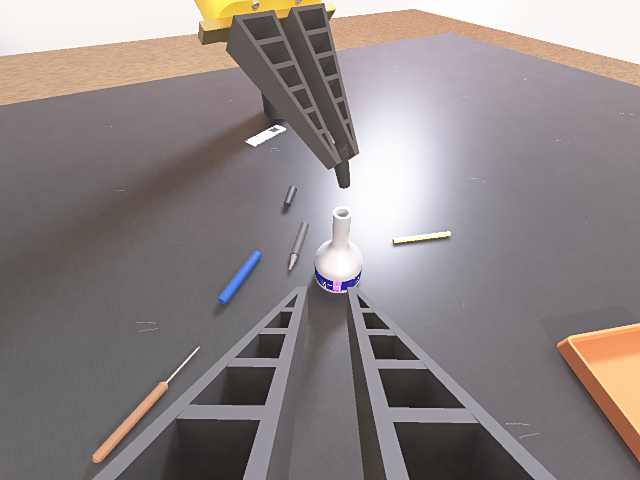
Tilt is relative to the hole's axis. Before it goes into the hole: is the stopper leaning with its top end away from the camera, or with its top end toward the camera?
toward
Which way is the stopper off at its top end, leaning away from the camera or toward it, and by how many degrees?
Toward the camera, 6°
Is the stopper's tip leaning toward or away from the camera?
It's leaning away from the camera.
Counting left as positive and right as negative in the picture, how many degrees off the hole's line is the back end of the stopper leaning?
11°
